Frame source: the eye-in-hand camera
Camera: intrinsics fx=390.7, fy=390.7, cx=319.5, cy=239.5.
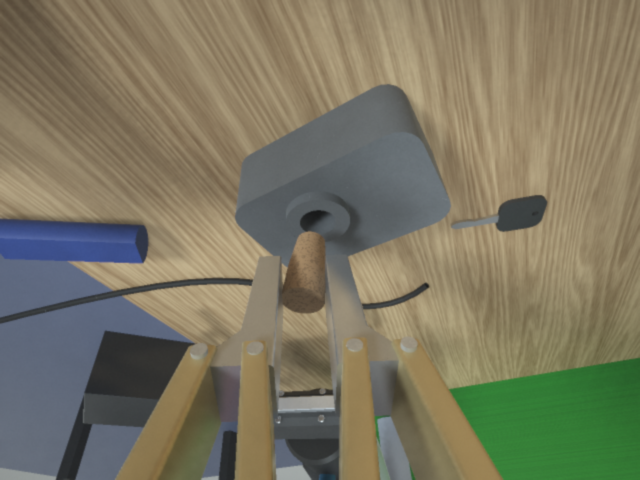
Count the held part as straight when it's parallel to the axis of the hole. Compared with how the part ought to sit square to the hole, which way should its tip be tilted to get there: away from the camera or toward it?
Toward it
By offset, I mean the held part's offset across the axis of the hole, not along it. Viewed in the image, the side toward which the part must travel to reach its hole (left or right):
Right
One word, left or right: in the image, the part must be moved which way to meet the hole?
right
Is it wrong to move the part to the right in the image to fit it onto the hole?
No
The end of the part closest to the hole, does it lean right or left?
It leans right.
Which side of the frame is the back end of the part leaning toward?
Left
